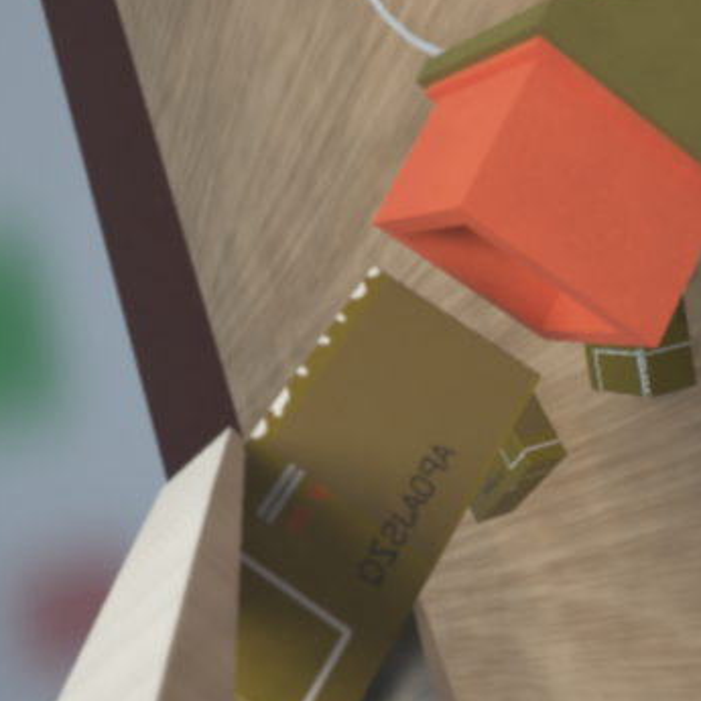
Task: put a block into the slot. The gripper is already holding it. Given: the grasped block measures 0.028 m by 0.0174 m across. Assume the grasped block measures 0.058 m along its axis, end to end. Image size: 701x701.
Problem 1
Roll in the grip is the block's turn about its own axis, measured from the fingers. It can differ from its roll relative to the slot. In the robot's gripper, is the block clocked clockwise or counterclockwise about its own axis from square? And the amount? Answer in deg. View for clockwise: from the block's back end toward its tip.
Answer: Counterclockwise, 22.5°
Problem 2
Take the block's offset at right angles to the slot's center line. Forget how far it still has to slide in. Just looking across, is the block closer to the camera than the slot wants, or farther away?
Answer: closer
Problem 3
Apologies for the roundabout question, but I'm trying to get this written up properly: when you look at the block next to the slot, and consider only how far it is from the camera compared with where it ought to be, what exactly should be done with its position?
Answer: Move it farther from the camera
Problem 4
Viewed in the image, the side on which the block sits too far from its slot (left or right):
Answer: Left
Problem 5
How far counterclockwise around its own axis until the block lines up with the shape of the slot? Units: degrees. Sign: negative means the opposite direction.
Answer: -22.5
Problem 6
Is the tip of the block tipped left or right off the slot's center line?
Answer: Right
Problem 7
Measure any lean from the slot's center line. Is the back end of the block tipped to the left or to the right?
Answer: left
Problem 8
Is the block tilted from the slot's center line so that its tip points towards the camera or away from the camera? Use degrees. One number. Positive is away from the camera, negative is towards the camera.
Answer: 19.0
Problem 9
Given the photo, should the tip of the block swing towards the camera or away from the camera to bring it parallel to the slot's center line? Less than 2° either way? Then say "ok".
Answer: Towards
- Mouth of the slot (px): (507, 282)
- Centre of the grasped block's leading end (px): (438, 343)
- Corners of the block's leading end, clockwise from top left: (376, 267), (539, 373), (496, 414), (350, 317)
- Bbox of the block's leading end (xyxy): [350, 267, 539, 414]
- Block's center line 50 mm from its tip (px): (252, 634)
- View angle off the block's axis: 59.3°
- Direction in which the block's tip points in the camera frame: [0.54, -0.70, 0.47]
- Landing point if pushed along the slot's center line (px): (479, 264)
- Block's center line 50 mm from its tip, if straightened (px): (279, 654)
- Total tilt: 19.4°
